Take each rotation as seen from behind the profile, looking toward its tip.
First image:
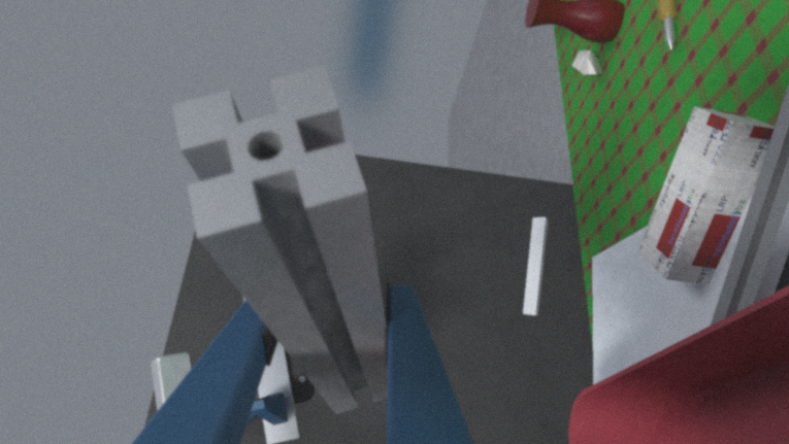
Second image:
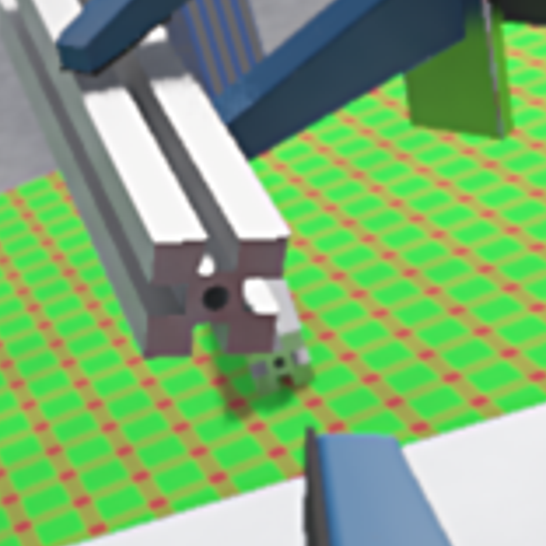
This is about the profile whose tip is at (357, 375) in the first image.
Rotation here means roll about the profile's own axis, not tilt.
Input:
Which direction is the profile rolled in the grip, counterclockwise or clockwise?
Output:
Counterclockwise
